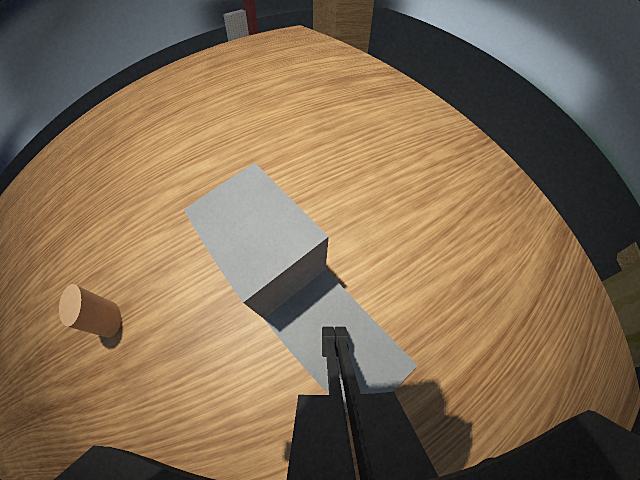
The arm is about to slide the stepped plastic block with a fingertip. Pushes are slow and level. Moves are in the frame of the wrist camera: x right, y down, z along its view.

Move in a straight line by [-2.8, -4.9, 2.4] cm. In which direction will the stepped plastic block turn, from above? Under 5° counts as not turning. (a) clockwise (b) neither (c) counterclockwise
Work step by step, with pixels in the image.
The push goes from [333, 336] to [291, 255].
In the image, it goes mostly up.
The center of mass is at [276, 267]. Projected to the push's height, it's at [277, 271].
The push's line passes right of the center of mass.
Pushing up, right of the center of mass, turns it counterclockwise.
Answer: c

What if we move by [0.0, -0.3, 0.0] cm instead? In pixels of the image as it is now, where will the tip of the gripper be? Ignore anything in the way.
[333, 332]
